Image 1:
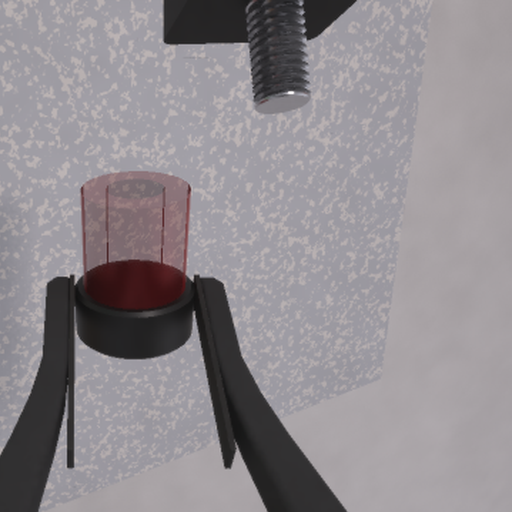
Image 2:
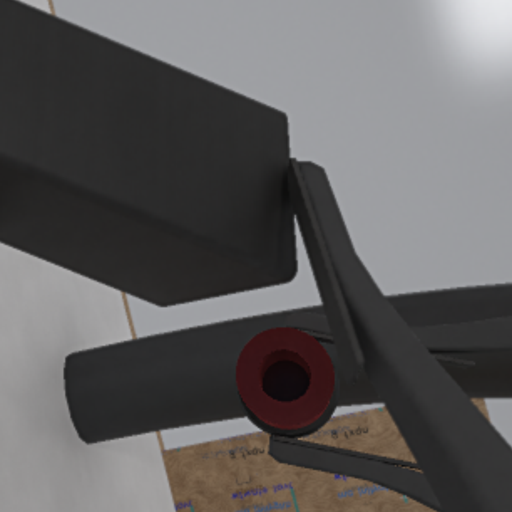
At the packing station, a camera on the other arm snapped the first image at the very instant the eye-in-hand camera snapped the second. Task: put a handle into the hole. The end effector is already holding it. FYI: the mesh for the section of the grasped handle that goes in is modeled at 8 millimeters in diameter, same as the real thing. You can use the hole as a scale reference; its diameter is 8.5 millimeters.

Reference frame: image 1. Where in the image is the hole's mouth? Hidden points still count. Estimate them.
[135, 188]
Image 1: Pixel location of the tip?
[282, 105]
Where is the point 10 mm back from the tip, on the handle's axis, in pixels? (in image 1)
[276, 34]
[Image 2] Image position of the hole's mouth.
[284, 375]
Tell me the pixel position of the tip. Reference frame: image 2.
[274, 235]
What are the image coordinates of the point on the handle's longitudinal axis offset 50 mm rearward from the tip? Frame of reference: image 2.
[35, 136]
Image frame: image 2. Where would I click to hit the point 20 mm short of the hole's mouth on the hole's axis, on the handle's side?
[281, 360]
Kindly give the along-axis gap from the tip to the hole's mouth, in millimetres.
10.1 mm
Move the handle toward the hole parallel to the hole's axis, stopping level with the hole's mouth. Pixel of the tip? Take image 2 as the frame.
[276, 250]
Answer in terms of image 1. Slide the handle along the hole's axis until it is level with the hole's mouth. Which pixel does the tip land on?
[273, 174]
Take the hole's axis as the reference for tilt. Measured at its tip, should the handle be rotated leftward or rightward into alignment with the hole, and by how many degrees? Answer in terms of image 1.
Leftward, 9°
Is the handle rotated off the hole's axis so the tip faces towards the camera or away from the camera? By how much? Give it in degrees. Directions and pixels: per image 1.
towards, 31°
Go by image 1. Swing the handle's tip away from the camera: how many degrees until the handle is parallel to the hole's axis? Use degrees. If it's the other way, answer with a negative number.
31
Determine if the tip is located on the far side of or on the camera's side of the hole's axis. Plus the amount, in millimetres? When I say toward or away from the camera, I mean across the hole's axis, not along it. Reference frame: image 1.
far side, 7.7 mm
